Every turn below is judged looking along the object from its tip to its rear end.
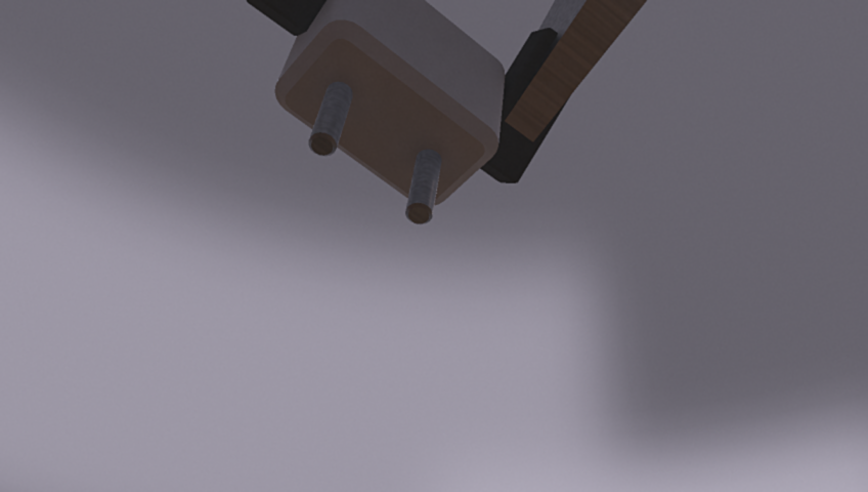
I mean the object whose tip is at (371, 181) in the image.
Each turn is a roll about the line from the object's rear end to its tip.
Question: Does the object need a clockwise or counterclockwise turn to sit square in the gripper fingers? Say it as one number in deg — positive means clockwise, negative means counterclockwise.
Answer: -2

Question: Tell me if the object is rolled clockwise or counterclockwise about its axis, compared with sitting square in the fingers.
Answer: Clockwise

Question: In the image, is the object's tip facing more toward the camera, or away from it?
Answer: Toward
